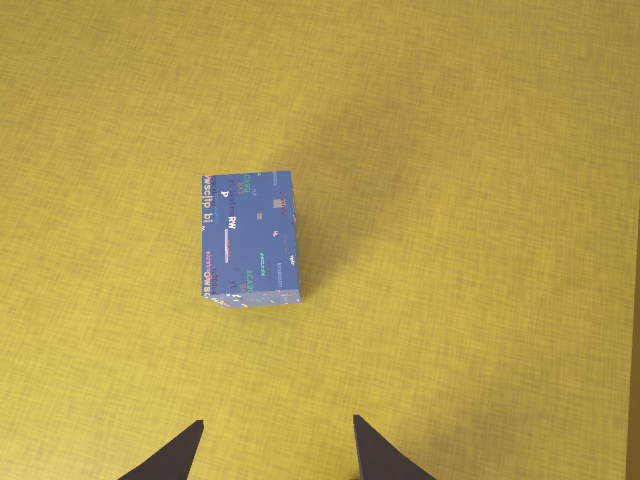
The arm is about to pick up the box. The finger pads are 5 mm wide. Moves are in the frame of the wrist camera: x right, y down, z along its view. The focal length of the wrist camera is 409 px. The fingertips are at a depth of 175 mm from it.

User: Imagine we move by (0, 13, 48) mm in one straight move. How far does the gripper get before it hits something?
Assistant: All the way

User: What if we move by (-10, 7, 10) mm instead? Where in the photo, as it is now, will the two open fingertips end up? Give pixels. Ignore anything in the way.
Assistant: (189, 427) and (330, 423)
